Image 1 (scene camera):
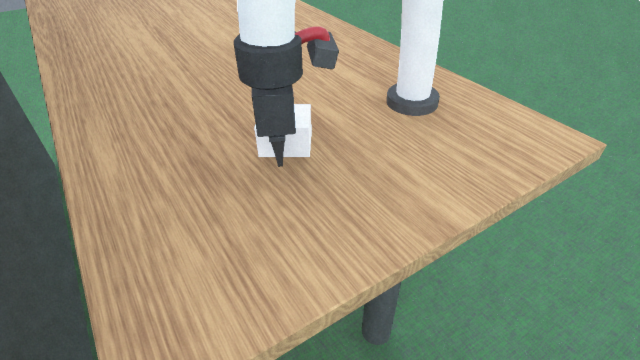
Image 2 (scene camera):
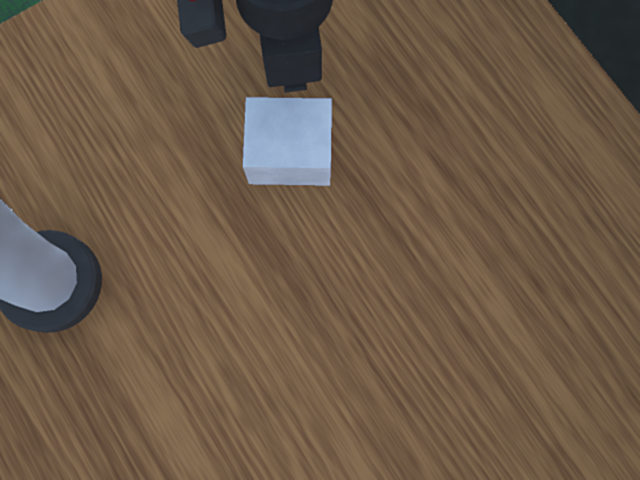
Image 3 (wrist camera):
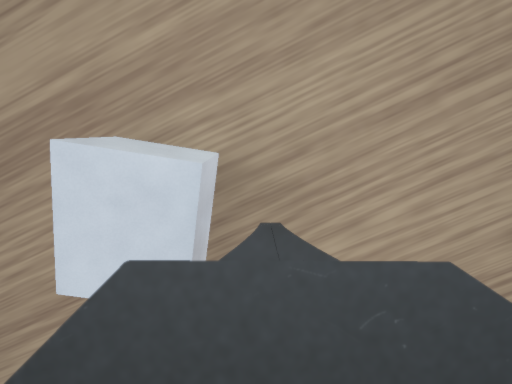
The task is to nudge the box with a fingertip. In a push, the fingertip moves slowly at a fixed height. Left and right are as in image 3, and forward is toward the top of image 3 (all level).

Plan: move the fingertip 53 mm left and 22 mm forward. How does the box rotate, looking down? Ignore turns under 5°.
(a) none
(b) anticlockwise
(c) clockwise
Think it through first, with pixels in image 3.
The push goes from [270, 227] to [180, 193].
In image 3, it goes mostly left.
The center of mass is at [147, 214]. Projected to the push's height, it's at [154, 209].
The push's line passes above the center of mass.
Pushing left, above the center of mass, turns it counterclockwise.
Answer: b
